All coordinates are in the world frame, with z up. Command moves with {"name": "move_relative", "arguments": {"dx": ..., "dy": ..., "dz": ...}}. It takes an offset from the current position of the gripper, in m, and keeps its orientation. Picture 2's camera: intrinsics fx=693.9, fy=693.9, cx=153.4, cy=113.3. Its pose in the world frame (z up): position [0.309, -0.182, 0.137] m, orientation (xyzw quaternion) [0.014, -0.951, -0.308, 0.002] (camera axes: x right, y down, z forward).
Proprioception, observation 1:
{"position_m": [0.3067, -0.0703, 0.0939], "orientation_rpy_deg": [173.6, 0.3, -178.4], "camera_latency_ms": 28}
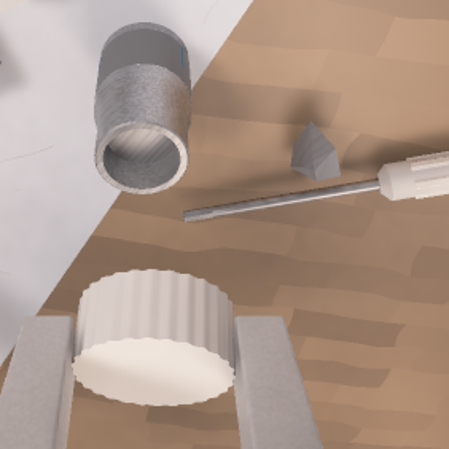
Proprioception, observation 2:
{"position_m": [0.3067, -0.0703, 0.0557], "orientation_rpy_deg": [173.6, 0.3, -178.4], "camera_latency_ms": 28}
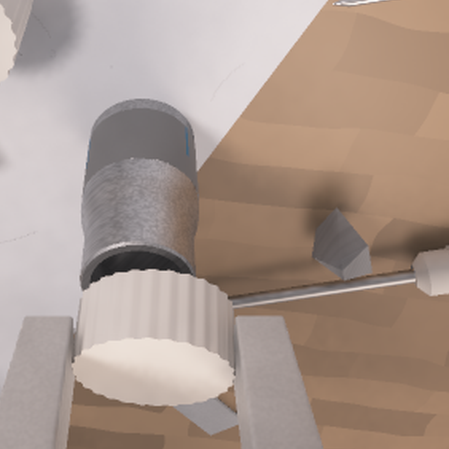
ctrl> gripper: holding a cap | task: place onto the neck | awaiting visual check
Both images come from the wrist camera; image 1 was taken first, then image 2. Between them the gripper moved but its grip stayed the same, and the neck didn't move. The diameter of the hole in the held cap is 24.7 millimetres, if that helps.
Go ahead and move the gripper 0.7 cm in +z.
{"name": "move_relative", "arguments": {"dx": 0.0000, "dy": 0.0000, "dz": 0.0070}}

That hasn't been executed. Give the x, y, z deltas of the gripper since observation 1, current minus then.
[0.0000, 0.0000, -0.0382]
